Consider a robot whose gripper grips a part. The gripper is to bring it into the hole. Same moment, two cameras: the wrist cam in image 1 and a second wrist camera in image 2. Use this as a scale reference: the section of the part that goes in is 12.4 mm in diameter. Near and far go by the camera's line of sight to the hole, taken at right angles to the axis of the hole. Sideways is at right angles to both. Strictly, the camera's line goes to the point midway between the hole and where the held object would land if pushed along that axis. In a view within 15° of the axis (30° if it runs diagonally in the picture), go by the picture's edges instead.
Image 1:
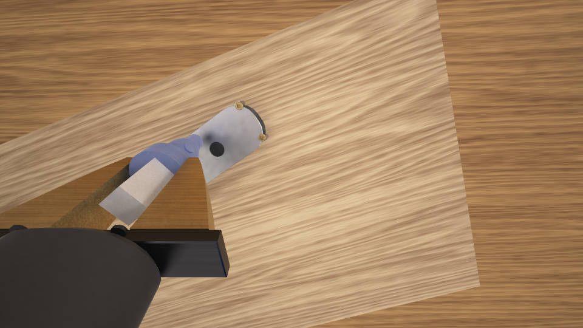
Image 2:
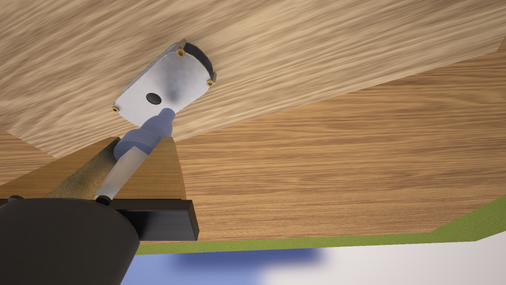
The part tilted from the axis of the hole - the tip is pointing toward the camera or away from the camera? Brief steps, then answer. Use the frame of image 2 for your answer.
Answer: If it were straight, the part would be seen about 45° from end-on
It's seen about 38° from end-on
Its back end leans 45 - 38 = 7° toward the camera, so its tip points away from the camera
=> away
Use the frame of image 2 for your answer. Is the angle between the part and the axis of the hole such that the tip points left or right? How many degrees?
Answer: right, 7°
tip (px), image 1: (195, 141)
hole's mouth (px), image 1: (216, 149)
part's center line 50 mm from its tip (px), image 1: (163, 170)
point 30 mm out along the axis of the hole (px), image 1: (202, 158)
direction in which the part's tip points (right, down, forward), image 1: [-0.01, -0.43, 0.90]
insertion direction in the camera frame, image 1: [0.03, -0.28, 0.96]
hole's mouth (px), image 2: (153, 98)
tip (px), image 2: (168, 113)
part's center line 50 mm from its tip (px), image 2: (143, 151)
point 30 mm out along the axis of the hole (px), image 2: (142, 122)
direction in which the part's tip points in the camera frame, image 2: [0.01, -0.64, 0.77]
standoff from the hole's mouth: 10.2 mm
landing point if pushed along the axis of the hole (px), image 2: (171, 106)
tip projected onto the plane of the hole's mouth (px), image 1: (200, 139)
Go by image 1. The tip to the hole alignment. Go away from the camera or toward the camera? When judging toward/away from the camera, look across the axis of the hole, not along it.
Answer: toward
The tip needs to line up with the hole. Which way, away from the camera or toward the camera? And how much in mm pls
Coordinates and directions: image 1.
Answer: toward, 7.5 mm
